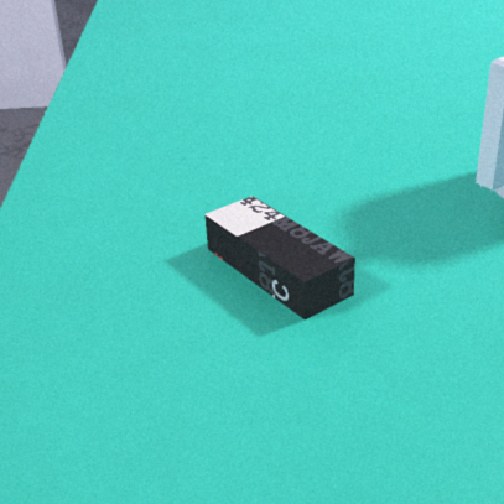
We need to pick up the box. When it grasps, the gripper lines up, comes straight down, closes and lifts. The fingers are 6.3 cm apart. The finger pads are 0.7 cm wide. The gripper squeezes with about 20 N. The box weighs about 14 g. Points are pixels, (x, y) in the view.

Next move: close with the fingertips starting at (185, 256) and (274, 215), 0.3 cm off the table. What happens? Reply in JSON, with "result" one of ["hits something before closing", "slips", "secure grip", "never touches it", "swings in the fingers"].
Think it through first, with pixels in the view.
Way in: clear.
The fingers overlap it by 1.9 cm from their tips.
Width at the pads: 3.1 cm
Once gripped, the pads press on it head-on.
Weight: about 14 g
Center of mass: (276, 253), 4.1 cm horizontally from the middle of where it's gripped
The pads can hold that.
Answer: {"result": "secure grip"}
